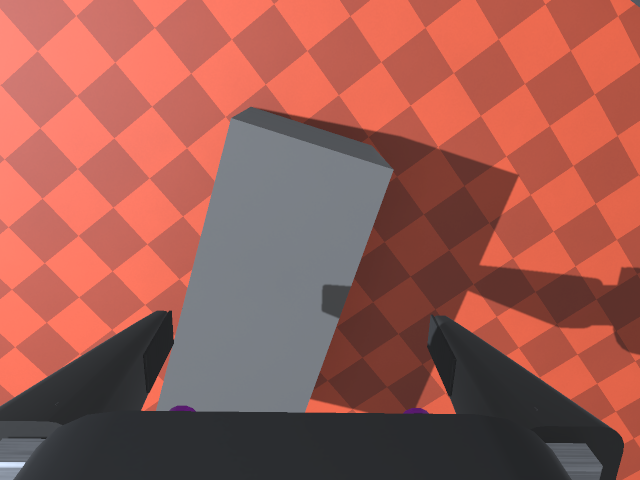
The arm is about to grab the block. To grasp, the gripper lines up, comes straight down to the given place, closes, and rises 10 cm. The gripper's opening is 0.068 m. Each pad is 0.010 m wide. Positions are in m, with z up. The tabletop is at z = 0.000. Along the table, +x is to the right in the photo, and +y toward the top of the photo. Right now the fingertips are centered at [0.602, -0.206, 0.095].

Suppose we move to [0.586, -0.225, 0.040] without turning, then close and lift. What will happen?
It's held firmly, and lifts cleanly.
